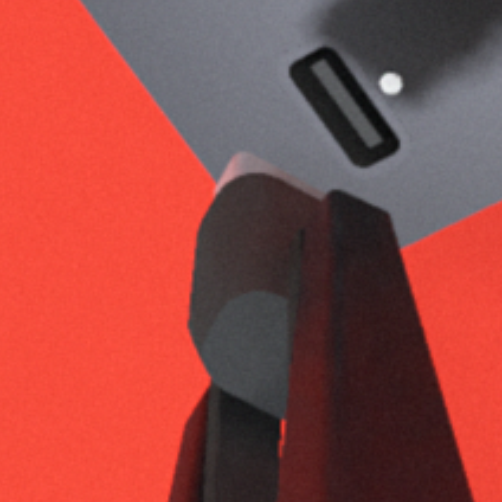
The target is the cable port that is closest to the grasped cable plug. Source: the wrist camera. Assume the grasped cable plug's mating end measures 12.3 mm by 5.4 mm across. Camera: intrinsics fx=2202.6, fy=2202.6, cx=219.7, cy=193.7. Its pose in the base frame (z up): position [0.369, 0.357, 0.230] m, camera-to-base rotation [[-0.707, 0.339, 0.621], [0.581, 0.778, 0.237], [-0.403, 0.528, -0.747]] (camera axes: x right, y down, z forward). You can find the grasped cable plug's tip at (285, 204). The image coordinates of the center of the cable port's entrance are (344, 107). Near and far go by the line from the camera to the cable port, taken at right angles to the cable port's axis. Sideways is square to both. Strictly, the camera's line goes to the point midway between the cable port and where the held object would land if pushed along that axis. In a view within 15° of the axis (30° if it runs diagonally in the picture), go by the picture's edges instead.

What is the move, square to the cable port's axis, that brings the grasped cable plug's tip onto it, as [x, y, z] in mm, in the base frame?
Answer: [-0.1, 0.1, 0.0]
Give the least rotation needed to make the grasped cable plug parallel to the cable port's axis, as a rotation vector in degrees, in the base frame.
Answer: [0, 21, 0]
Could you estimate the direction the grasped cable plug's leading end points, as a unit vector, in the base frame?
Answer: [0.46, -0.01, -0.89]
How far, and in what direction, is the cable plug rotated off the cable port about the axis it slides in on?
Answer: 25 degrees counterclockwise
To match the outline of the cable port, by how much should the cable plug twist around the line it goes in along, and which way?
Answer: Clockwise, 25°.
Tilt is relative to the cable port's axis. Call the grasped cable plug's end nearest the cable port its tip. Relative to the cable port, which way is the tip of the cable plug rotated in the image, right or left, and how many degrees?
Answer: Left, 10 degrees
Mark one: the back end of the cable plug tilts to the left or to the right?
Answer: right
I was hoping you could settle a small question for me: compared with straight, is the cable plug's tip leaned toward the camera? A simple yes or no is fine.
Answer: No
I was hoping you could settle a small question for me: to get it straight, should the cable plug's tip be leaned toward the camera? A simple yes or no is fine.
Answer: Yes
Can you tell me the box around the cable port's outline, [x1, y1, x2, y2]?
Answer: [282, 41, 406, 172]
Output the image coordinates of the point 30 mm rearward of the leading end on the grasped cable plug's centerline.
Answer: (286, 332)
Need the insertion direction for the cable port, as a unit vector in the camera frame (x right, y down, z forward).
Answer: [0.32, -0.49, 0.81]
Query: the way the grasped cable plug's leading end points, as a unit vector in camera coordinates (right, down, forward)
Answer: [0.02, -0.32, 0.95]
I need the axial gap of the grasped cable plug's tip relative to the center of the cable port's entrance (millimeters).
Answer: 18.8 mm
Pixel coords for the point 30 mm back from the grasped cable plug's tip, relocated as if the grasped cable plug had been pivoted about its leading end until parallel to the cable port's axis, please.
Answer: (170, 395)
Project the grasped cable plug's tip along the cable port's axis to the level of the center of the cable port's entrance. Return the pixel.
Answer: (343, 107)
